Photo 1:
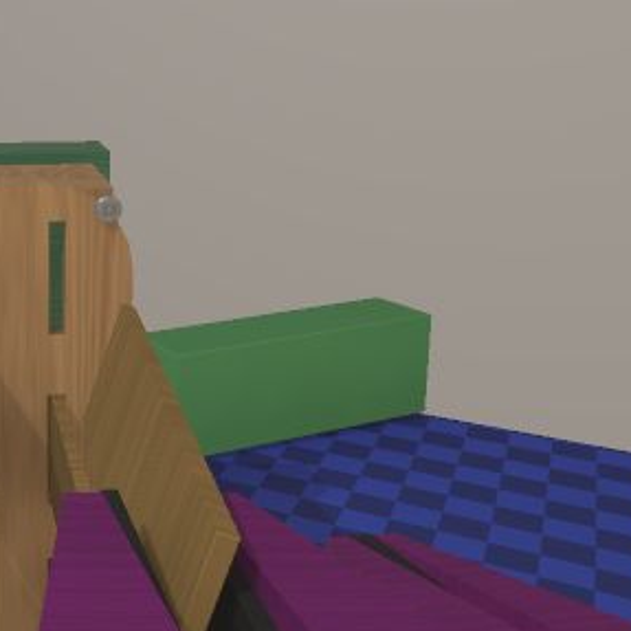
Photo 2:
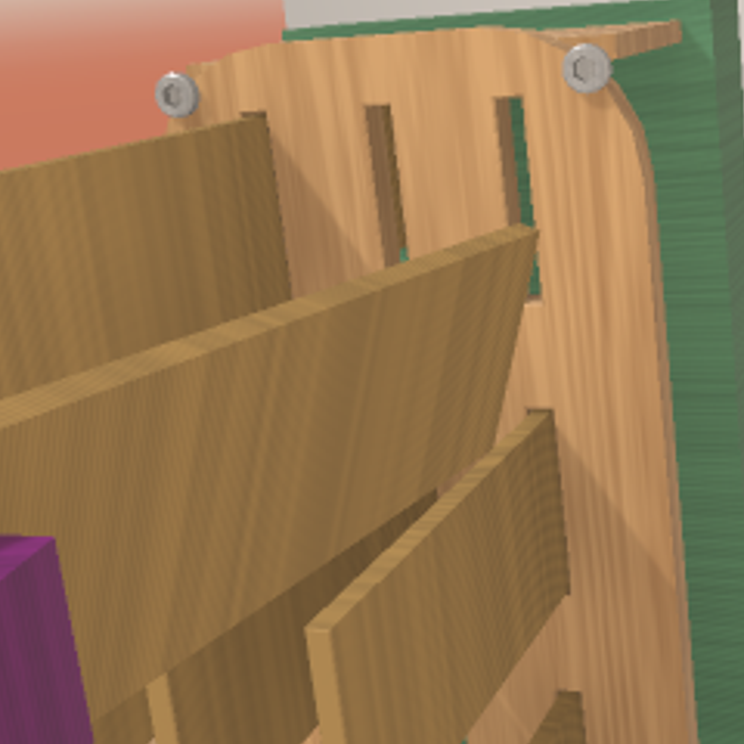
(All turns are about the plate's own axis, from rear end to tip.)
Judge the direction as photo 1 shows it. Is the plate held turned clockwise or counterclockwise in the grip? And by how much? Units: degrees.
16° clockwise
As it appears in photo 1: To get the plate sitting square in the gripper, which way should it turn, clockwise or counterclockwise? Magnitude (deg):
16° counterclockwise
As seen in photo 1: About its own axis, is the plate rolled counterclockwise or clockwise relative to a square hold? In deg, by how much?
16° clockwise
